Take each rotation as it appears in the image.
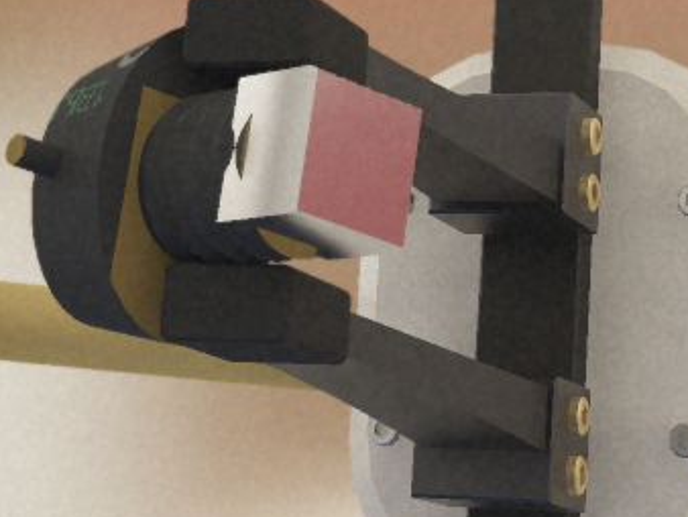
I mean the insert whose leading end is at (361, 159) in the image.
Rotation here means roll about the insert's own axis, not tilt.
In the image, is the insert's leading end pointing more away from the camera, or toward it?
Toward

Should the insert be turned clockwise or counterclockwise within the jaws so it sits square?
Counterclockwise
